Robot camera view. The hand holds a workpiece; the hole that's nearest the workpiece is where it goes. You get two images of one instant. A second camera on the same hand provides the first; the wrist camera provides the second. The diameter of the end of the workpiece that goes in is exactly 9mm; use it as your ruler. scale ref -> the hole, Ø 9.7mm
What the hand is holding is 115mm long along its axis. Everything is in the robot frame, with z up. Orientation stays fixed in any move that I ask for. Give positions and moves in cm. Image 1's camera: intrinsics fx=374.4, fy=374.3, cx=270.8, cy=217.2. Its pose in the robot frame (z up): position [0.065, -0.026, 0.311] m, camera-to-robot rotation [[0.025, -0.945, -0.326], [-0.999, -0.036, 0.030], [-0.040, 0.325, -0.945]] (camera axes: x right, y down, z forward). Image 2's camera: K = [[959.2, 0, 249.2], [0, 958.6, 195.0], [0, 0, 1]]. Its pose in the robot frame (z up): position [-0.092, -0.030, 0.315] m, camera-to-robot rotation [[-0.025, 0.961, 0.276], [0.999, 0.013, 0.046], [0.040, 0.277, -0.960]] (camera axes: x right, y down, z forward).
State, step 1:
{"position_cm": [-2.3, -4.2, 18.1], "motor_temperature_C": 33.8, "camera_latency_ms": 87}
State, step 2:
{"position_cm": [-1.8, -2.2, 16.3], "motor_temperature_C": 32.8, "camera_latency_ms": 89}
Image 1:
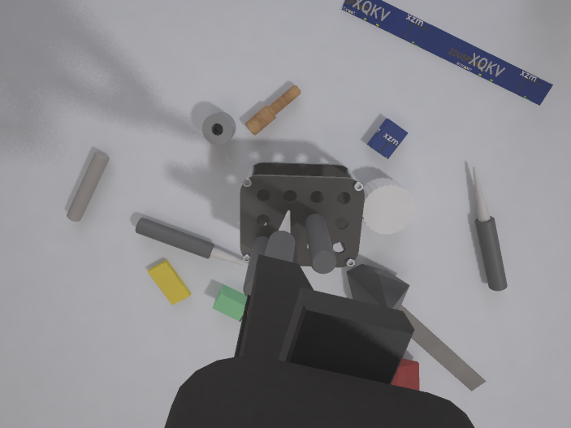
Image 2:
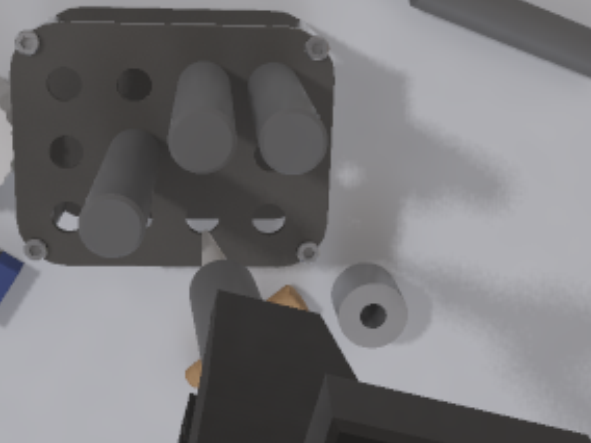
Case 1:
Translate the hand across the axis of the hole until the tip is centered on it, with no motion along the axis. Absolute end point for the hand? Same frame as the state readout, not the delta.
[-1.4, -2.3, 16.3]

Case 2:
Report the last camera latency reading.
89 ms
